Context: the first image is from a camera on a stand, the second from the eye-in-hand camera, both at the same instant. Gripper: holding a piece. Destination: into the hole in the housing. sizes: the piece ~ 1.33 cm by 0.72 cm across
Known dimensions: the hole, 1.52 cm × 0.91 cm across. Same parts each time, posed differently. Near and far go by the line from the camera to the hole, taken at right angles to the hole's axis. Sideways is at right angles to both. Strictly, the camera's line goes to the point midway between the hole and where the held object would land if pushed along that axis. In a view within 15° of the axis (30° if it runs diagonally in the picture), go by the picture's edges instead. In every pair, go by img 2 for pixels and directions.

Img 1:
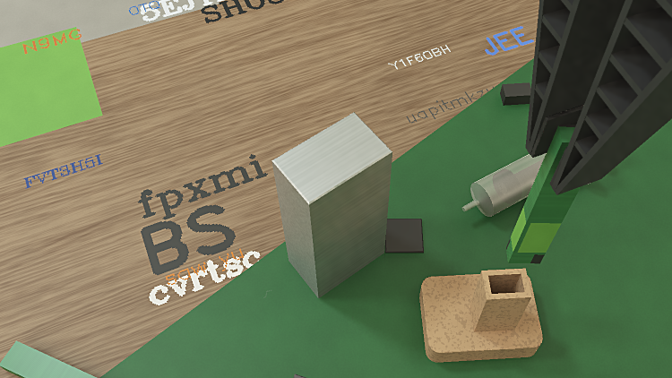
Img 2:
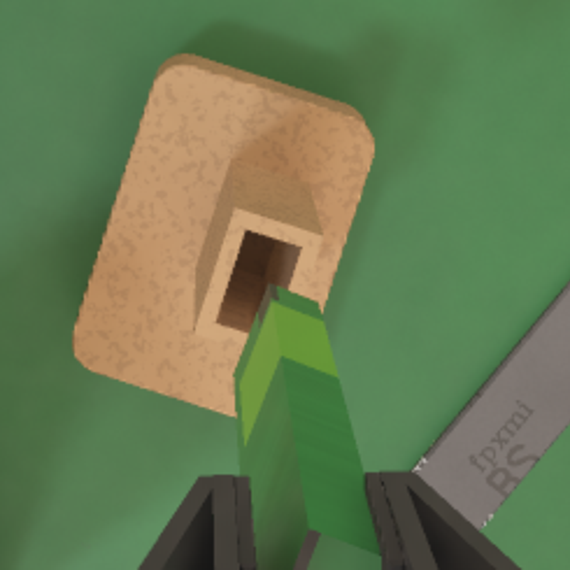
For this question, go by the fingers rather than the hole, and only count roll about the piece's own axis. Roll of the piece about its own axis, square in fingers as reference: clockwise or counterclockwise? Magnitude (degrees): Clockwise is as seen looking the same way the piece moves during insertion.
22° clockwise
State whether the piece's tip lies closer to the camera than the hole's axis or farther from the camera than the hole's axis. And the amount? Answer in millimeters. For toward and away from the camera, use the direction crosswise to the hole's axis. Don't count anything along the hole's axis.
0.6 mm closer
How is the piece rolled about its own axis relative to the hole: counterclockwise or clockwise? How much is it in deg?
3° clockwise
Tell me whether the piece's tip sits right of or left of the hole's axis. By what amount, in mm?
1.5 mm right
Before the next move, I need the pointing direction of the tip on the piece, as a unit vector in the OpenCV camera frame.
[-0.01, -0.01, 1.00]

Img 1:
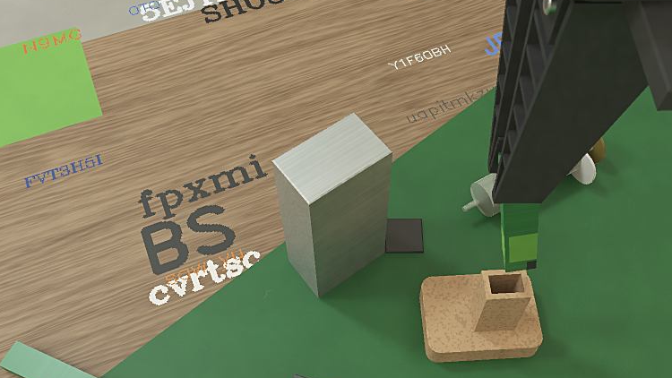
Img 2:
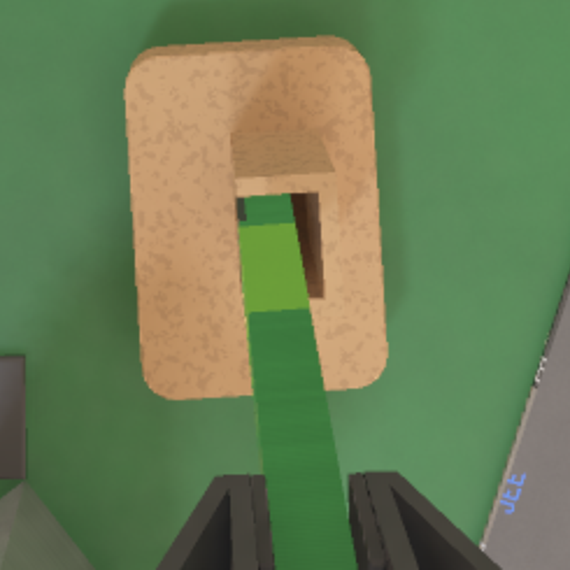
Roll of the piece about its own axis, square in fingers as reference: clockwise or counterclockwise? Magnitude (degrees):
3° counterclockwise
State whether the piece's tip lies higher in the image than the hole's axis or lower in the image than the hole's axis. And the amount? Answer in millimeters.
3.7 mm higher
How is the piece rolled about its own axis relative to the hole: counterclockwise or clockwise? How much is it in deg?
1° counterclockwise
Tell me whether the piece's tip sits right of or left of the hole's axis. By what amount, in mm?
3.9 mm left
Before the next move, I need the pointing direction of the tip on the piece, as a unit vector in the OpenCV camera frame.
[-0.03, -0.21, 0.98]

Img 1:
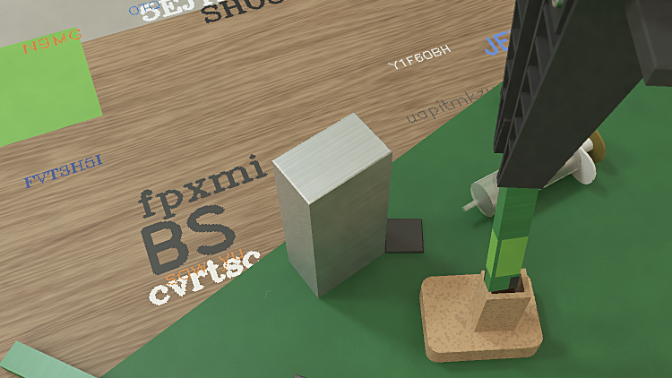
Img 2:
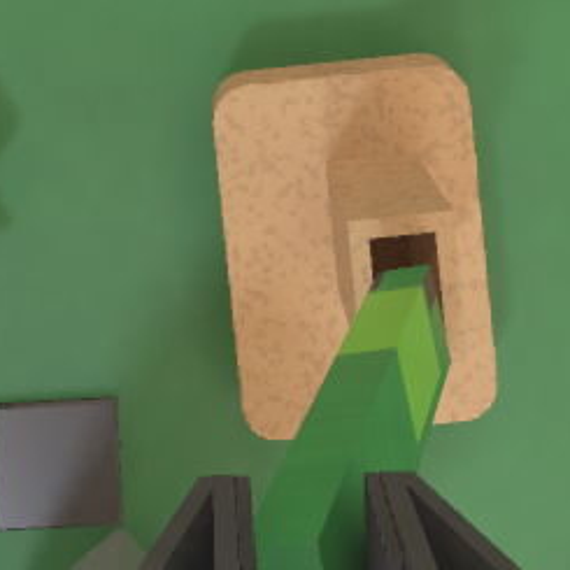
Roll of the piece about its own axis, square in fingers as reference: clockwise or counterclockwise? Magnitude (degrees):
12° counterclockwise
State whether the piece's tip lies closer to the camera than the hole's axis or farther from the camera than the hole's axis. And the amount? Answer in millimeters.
3.2 mm farther
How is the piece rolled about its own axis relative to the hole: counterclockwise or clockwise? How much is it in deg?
7° counterclockwise
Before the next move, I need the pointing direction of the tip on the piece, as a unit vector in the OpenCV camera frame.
[0.24, -0.06, 0.97]

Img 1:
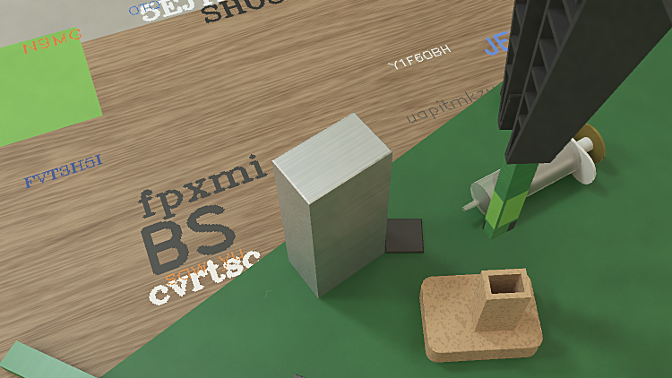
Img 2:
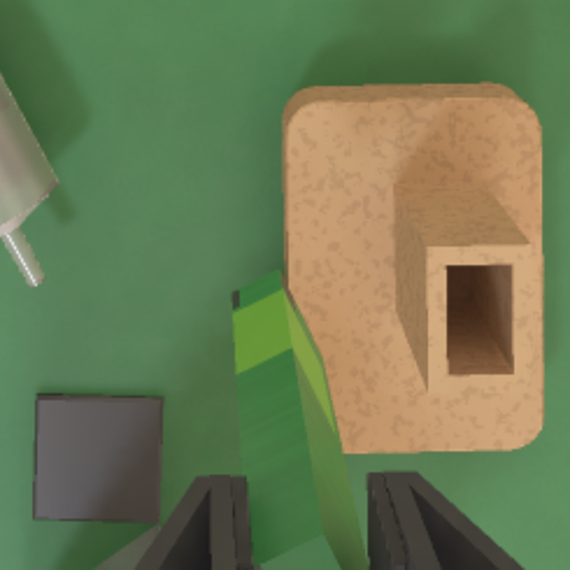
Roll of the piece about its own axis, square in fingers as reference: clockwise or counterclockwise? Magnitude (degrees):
25° counterclockwise
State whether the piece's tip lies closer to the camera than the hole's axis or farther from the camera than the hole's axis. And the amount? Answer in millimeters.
9.2 mm closer
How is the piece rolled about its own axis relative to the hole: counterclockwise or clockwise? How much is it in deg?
25° counterclockwise
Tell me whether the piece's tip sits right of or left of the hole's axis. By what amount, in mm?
26.2 mm left
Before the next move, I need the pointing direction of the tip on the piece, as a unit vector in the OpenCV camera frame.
[-0.01, -0.04, 1.00]

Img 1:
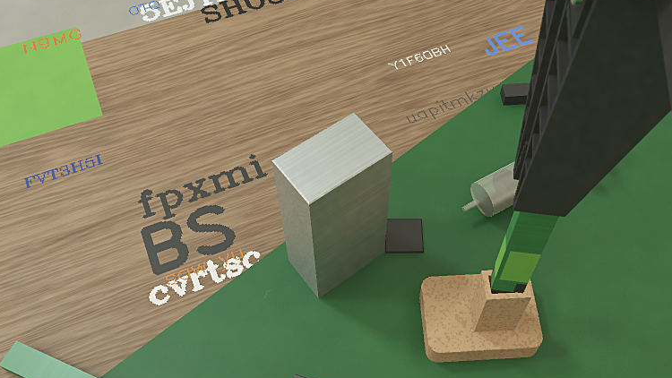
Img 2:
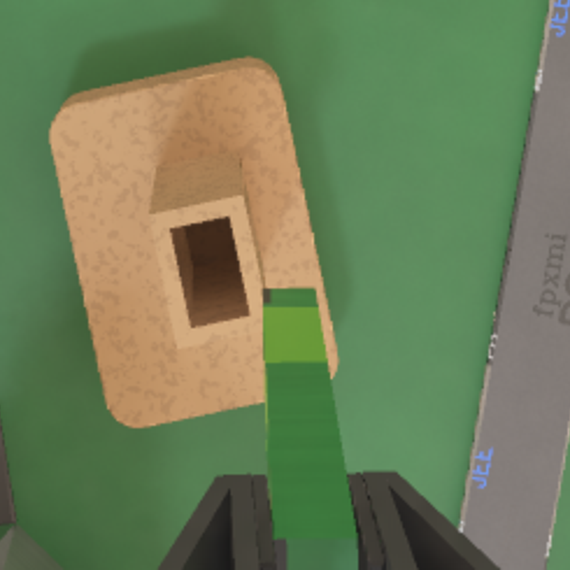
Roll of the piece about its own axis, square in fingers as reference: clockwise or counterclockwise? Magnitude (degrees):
0°
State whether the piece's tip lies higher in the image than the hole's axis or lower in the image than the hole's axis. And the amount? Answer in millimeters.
3.4 mm lower
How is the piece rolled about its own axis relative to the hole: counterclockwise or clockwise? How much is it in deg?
11° clockwise
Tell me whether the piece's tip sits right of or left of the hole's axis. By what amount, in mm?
10.7 mm right
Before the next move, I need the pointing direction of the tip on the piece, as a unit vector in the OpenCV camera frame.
[0.01, -0.01, 1.00]

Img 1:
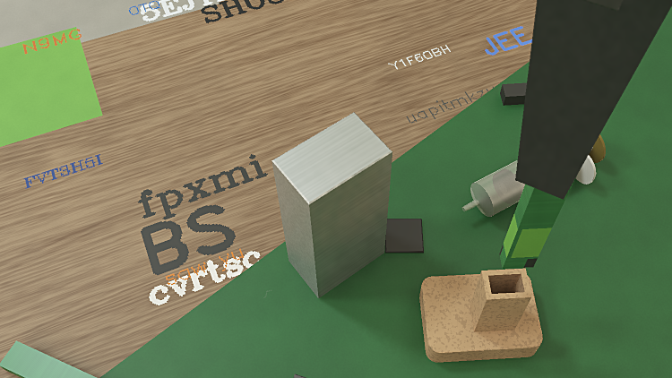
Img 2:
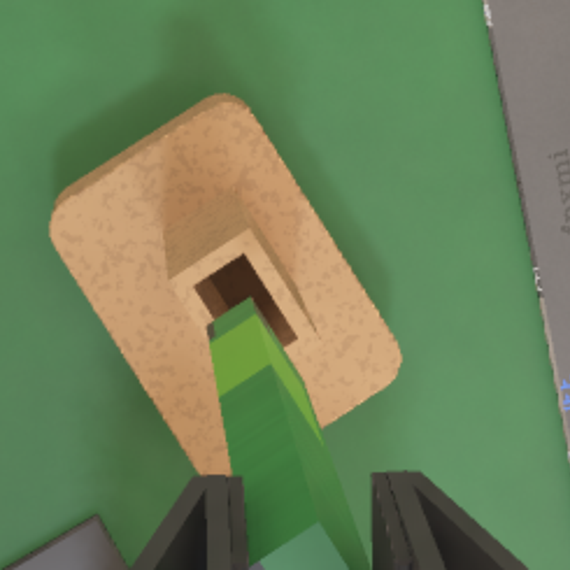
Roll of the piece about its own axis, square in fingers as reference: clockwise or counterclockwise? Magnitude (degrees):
31° counterclockwise
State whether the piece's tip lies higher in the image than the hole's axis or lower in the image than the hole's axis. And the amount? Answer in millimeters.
0.1 mm lower
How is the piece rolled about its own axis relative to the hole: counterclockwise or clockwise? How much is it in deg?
0°
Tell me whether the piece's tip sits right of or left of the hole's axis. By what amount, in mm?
0.4 mm left
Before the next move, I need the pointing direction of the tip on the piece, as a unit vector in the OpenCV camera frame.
[-0.05, 0.02, 1.00]
